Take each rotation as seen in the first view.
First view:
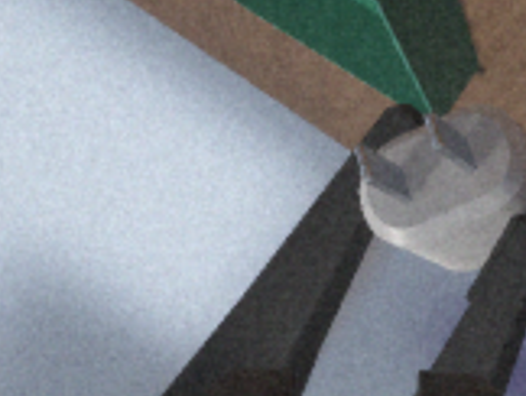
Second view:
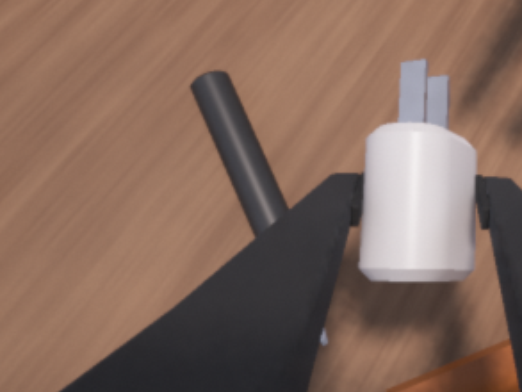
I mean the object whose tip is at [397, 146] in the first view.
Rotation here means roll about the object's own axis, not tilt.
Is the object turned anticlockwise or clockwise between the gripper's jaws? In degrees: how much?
clockwise, 26.1°
